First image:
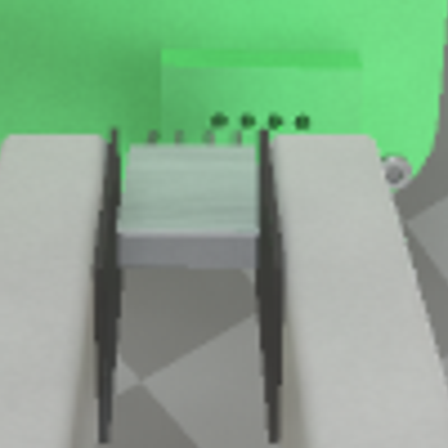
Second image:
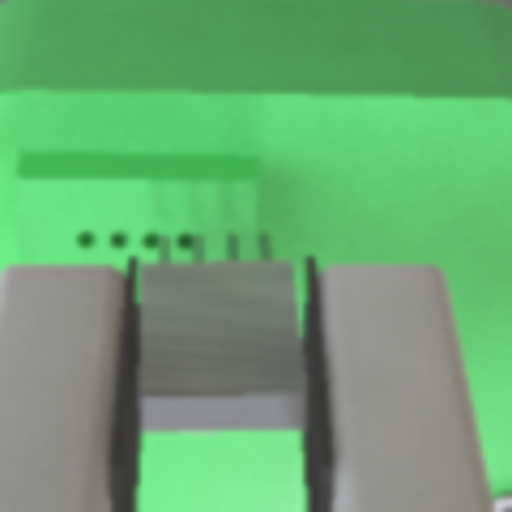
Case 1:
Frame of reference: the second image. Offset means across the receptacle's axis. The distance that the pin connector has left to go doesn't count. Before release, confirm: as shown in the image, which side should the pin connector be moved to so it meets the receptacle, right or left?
Left

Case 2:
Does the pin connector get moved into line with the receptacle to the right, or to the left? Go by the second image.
left

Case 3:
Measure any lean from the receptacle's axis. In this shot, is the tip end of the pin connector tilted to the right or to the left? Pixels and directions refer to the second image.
It's tilted to the left.

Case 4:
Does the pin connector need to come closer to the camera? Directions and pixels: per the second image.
No.
